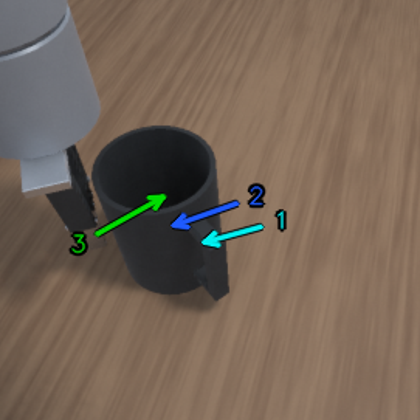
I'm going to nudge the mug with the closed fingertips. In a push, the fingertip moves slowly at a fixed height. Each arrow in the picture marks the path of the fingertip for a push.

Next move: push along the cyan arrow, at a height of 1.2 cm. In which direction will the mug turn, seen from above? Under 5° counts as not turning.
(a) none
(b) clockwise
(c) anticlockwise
a

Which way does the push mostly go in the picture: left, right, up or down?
left

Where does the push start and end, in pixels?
From (260, 226) to (204, 242)
